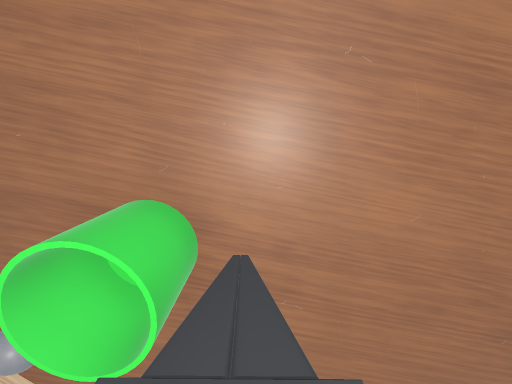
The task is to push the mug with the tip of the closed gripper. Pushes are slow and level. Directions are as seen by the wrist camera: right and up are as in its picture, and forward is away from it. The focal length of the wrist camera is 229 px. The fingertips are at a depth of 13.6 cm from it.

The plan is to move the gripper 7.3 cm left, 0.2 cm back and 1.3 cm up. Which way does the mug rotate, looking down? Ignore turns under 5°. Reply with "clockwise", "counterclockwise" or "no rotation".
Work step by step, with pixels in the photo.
The push goes from [241, 264] to [115, 244].
In the photo, it goes mostly left.
The center of mass is at [120, 268]. Projected to the push's height, it's at [88, 297].
The push's line passes above the center of mass.
Pushing left, above the center of mass, turns it counterclockwise.
Answer: counterclockwise
